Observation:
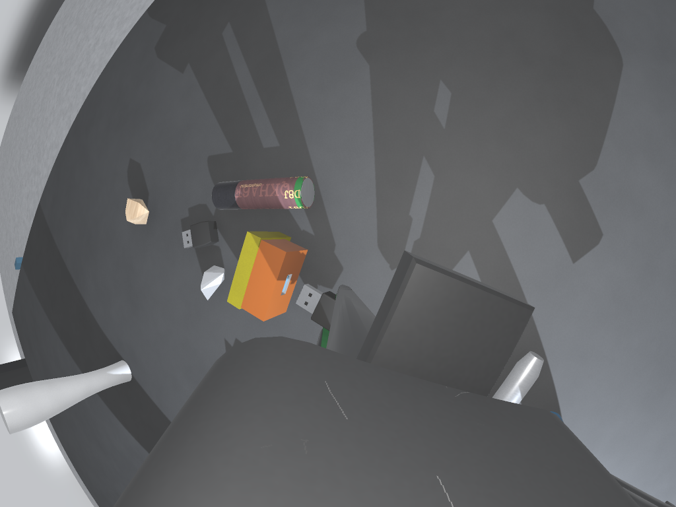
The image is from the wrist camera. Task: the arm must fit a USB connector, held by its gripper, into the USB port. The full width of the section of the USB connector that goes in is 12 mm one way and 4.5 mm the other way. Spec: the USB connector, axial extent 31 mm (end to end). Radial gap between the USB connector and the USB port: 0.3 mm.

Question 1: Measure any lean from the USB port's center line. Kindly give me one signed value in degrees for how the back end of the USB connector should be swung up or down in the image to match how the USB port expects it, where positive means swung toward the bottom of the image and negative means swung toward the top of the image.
-4°
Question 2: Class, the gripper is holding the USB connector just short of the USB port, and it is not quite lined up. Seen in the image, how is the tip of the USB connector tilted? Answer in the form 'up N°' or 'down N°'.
up 4°
